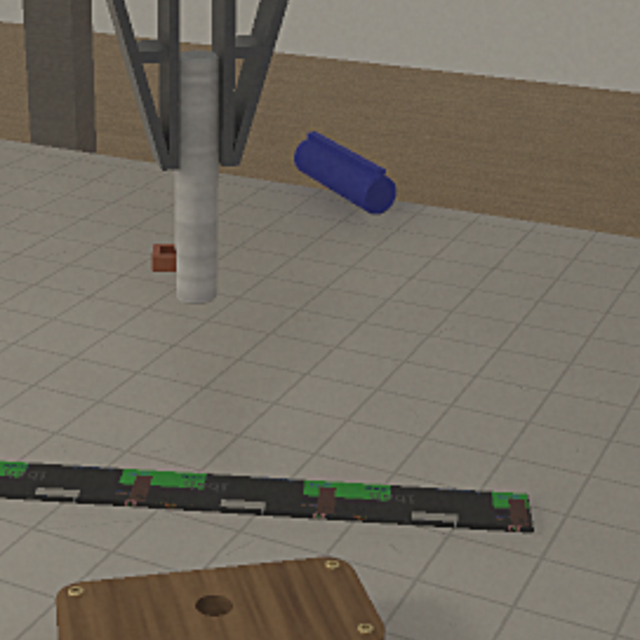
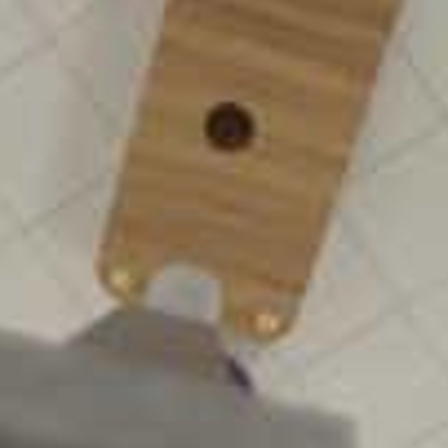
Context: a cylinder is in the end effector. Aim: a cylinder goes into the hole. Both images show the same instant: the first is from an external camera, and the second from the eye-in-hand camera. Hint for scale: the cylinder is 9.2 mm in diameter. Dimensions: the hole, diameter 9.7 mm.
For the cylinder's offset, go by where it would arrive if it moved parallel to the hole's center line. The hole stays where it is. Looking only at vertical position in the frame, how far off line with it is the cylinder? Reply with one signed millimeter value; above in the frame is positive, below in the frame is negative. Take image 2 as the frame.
-5 mm
